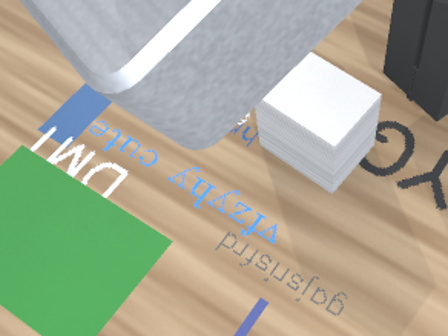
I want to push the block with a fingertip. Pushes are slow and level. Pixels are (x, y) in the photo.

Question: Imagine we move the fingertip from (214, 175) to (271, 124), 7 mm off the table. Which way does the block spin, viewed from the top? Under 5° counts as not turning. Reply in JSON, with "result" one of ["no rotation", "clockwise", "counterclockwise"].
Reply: {"result": "clockwise"}
